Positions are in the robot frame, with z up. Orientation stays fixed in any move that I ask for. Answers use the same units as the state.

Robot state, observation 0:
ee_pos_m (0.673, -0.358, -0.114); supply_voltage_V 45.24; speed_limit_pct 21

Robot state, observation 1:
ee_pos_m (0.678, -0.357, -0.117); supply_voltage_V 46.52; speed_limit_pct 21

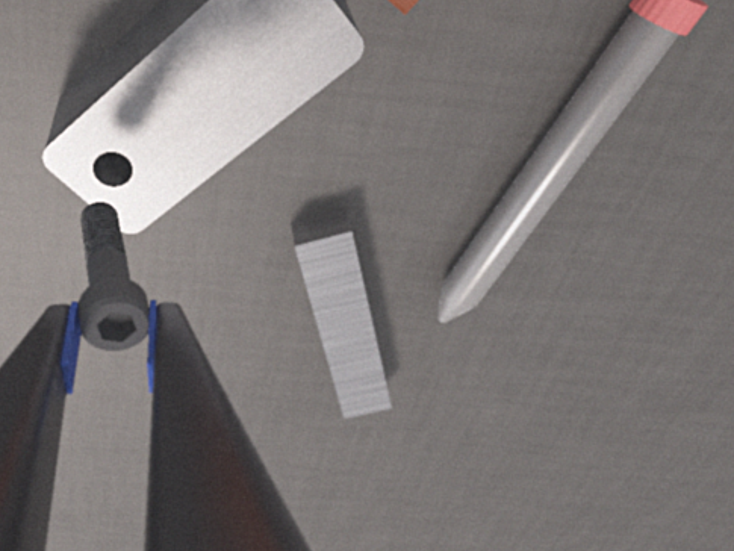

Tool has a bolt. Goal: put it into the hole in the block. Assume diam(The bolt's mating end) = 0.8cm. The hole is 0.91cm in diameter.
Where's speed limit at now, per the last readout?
21%
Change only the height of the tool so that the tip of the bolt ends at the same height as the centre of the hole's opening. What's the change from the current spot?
(0.000, 0.000, -0.019)
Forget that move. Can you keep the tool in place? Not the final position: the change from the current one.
(0.000, 0.000, 0.000)
